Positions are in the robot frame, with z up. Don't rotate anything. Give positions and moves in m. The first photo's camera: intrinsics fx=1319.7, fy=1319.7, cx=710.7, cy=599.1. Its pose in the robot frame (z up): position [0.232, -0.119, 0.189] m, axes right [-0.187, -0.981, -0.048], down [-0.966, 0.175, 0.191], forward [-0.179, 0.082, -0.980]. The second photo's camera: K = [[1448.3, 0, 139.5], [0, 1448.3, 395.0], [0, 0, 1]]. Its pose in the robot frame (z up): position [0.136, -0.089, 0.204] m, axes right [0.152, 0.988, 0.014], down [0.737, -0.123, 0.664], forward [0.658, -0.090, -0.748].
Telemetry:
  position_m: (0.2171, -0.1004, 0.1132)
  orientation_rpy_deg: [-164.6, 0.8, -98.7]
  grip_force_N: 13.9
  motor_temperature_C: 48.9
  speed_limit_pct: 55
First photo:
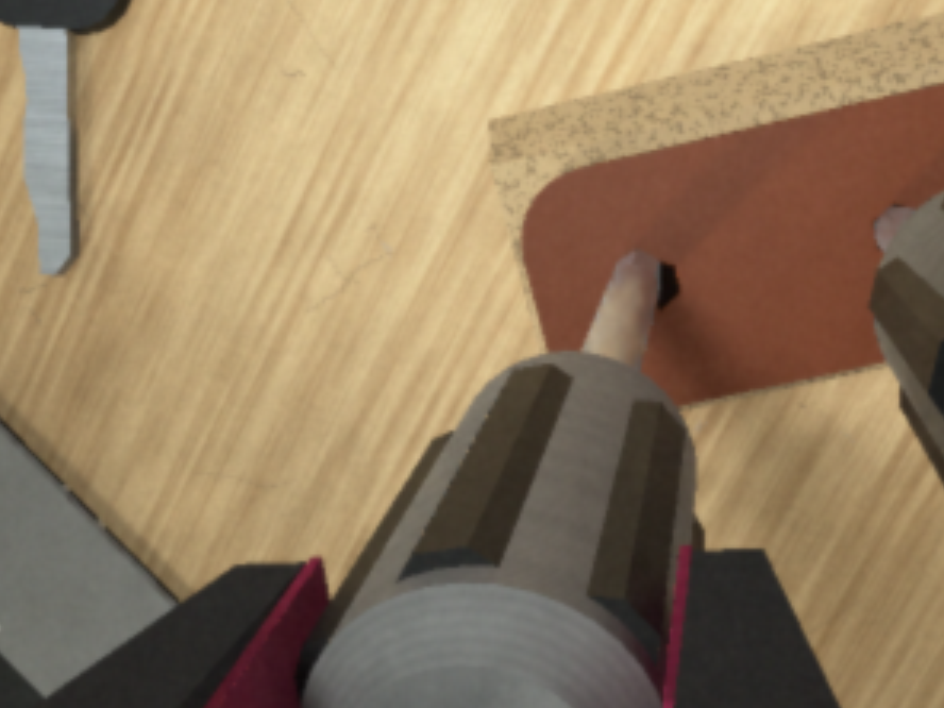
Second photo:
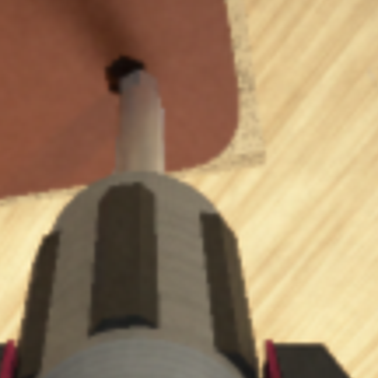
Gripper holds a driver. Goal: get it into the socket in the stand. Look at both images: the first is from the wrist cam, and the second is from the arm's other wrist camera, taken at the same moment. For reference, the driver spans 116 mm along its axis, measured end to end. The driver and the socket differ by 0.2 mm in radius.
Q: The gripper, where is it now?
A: (0.2171, -0.1004, 0.1132)
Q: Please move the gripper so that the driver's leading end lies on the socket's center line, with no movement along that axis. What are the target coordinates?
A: (0.2152, -0.1022, 0.1129)
